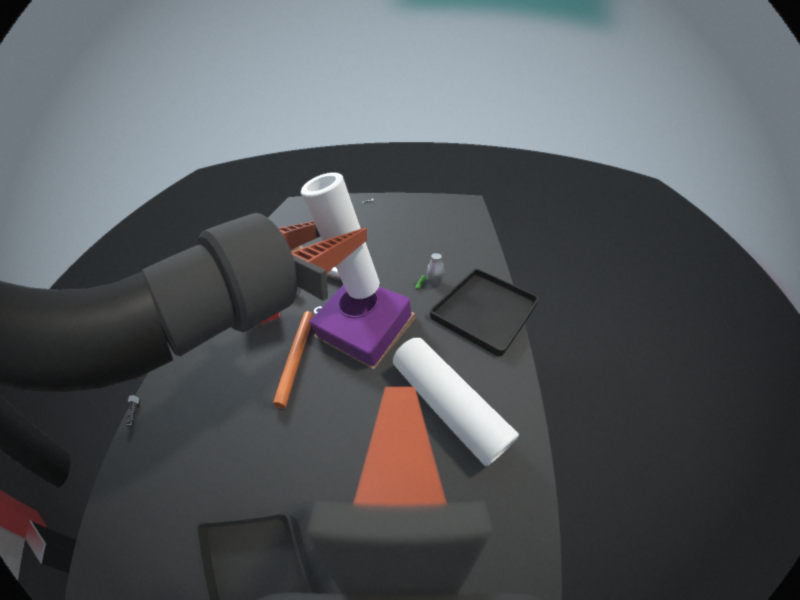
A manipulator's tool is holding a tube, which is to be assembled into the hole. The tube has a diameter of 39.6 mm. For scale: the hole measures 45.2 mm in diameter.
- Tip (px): [363, 285]
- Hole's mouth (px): [357, 300]
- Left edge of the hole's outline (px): [339, 306]
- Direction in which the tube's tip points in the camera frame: [0.19, 0.63, 0.76]
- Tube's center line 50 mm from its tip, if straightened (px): [354, 252]
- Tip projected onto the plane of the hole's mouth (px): [364, 291]
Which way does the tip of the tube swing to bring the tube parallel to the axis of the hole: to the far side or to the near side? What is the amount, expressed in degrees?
Near side, 1 deg
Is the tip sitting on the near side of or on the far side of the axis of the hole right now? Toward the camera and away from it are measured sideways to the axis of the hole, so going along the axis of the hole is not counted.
Far side
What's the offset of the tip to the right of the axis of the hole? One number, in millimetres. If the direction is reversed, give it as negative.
10.9
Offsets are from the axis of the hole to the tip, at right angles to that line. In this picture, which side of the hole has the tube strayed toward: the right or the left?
It has strayed toward the right.
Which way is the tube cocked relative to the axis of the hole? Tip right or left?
Right
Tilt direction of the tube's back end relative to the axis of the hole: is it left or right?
Left
